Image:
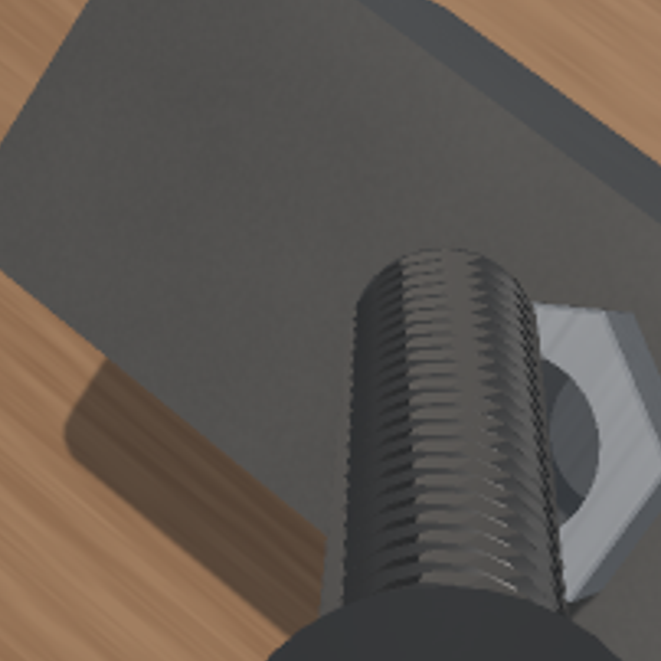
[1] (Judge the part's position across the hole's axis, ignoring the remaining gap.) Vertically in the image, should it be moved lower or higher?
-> Lower
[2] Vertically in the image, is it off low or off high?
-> High
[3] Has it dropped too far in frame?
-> No
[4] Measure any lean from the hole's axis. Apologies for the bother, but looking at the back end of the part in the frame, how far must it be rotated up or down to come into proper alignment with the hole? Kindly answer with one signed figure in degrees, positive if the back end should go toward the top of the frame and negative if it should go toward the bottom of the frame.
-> +24.1°
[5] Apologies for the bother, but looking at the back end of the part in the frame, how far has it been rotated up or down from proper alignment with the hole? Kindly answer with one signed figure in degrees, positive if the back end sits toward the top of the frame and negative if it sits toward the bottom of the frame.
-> -24.1°
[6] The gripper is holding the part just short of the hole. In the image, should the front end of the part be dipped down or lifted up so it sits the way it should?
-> down
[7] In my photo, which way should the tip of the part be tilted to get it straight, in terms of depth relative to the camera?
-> Toward the camera
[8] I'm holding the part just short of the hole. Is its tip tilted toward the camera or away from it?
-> Away from the camera.
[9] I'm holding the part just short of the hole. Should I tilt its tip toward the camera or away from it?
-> Toward the camera.
